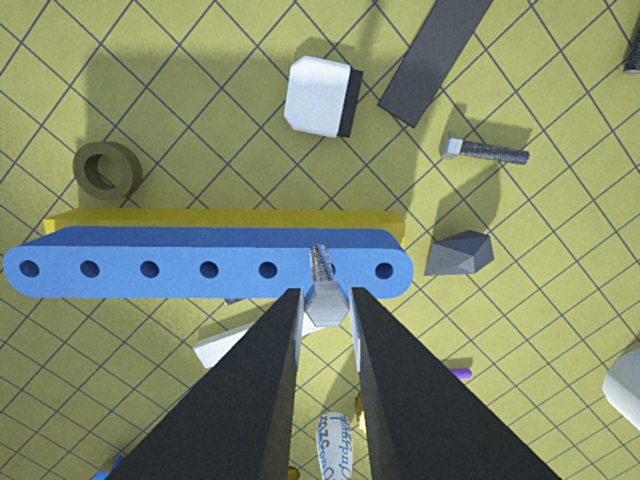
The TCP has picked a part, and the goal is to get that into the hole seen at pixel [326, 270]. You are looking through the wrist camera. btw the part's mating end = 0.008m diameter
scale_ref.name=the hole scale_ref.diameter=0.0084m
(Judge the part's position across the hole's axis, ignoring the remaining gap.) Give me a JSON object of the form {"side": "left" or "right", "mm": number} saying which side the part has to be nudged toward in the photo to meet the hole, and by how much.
{"side": "right", "mm": 3}

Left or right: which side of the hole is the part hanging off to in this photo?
left

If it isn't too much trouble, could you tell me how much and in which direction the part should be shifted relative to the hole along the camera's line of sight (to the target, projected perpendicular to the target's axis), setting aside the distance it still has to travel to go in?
9 mm away from the camera

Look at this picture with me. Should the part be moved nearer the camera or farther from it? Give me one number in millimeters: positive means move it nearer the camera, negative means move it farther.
-9 mm

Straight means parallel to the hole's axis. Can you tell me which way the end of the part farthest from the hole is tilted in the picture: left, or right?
Right

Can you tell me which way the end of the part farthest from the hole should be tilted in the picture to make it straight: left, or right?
Left

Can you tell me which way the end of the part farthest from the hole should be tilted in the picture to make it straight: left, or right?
Left
